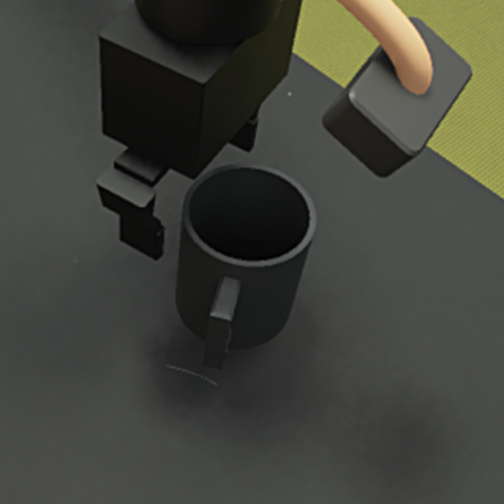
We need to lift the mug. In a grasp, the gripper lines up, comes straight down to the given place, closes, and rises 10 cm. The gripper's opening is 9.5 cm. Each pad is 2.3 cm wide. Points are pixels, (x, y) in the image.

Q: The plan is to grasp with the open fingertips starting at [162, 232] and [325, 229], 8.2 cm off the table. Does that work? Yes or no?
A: Yes
